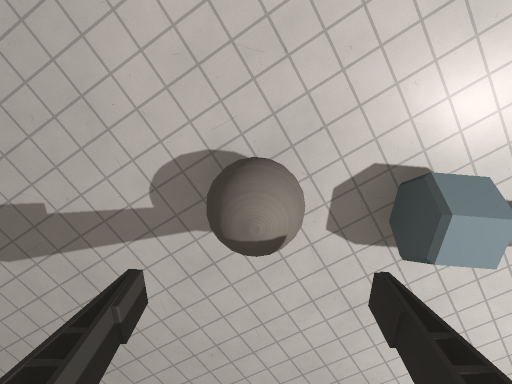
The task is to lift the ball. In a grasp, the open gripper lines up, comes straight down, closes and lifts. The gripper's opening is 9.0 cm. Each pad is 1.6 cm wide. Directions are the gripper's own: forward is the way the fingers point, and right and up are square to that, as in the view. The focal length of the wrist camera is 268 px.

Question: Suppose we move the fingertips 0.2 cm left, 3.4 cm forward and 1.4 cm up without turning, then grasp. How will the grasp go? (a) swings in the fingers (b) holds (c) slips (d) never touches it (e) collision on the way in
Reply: c

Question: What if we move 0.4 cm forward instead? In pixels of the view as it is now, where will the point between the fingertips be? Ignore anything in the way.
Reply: (257, 280)

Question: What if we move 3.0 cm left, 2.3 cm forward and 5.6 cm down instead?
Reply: (202, 340)
